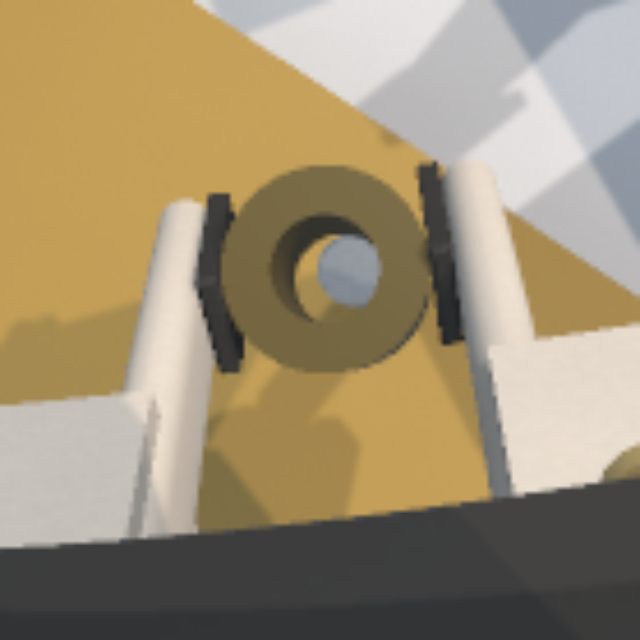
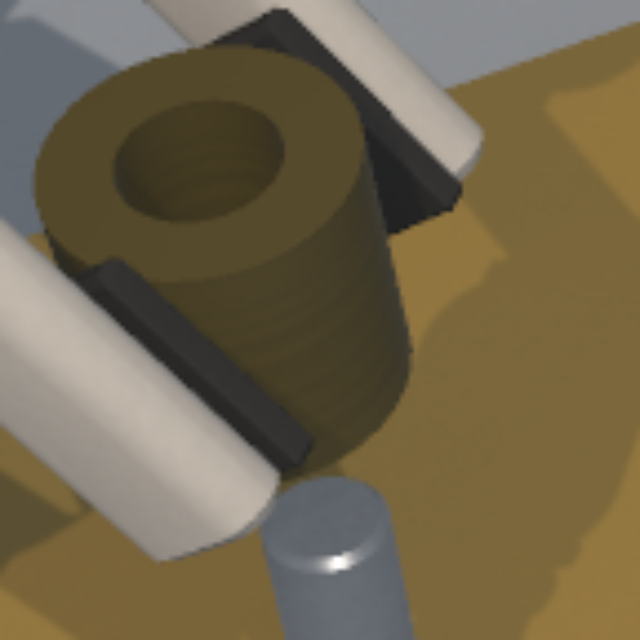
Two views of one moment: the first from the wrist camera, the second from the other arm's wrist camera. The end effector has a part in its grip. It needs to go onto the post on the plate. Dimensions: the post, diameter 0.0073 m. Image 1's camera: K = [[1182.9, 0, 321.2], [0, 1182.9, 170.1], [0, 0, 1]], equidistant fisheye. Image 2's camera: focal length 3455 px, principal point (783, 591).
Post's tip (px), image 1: (351, 269)
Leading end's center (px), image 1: (341, 281)
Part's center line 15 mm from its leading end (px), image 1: (325, 269)
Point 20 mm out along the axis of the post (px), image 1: (319, 255)
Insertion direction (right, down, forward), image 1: [0.16, 0.14, 0.98]
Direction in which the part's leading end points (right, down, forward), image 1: [0.10, 0.15, 0.98]
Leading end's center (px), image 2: (259, 372)
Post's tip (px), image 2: (324, 517)
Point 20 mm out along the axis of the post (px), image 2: (266, 256)
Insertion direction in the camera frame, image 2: [0.05, 0.66, 0.75]
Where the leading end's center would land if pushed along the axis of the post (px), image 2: (291, 515)
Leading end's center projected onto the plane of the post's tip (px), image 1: (358, 286)
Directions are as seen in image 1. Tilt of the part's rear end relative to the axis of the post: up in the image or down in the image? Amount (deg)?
Up, 1°
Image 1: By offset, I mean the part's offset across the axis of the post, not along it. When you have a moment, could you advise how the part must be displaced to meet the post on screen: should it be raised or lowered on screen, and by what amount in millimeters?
Raised, 1.7 mm
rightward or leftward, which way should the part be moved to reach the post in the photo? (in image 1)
leftward
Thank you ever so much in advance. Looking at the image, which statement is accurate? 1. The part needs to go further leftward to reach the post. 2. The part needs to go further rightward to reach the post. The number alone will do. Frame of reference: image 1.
1
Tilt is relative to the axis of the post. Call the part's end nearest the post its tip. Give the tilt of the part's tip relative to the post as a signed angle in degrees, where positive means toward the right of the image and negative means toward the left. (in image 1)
-4°
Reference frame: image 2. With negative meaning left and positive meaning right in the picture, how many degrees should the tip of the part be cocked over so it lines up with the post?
-2°
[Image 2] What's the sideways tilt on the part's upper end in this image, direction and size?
Left, 2°
